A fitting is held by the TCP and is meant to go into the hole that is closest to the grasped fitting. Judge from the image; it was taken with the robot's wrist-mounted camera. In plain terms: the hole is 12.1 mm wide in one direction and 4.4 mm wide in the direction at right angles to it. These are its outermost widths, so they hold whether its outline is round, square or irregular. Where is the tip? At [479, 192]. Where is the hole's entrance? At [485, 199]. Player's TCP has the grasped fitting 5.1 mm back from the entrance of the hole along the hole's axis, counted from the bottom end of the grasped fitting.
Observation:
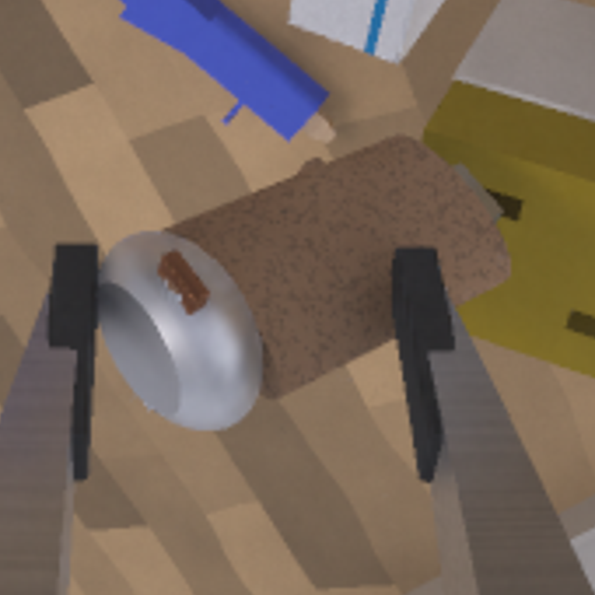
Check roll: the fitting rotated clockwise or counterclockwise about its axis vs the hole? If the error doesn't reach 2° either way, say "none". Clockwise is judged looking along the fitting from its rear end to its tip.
Clockwise
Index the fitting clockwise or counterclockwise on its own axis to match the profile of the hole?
Counterclockwise
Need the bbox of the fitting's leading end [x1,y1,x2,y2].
[455, 163, 503, 221]
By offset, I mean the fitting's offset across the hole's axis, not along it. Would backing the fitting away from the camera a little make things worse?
No
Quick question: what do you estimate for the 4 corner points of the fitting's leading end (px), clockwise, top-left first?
[462, 163], [503, 210], [496, 221], [455, 175]
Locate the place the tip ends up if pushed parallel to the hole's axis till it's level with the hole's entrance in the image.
[488, 175]
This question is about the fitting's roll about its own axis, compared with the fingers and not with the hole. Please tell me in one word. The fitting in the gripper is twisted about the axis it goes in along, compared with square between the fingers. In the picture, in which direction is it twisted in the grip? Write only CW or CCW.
CW
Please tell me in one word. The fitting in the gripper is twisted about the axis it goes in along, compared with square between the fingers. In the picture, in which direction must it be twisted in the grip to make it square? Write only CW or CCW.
CCW
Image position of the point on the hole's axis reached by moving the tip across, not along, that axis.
[476, 217]
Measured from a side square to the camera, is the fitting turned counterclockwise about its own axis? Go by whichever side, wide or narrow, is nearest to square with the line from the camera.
Yes
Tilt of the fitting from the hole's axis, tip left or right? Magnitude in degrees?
Right, 27°
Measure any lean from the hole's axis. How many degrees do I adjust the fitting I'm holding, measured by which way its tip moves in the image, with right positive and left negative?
-27°
